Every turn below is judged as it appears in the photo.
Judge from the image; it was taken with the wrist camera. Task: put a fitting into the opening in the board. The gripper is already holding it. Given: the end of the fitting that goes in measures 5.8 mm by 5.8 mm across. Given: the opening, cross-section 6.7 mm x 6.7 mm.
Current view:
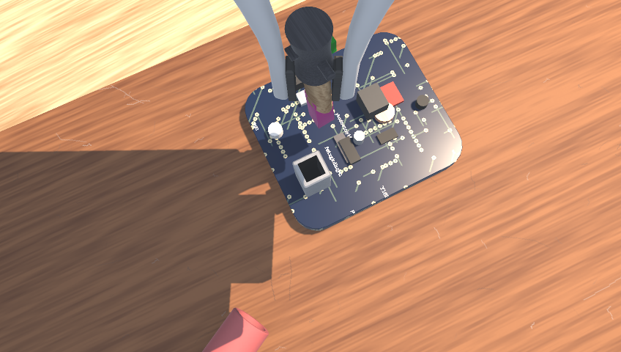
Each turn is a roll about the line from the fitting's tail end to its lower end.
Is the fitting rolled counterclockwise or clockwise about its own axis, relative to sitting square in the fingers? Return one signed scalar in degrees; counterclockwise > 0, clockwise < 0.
31
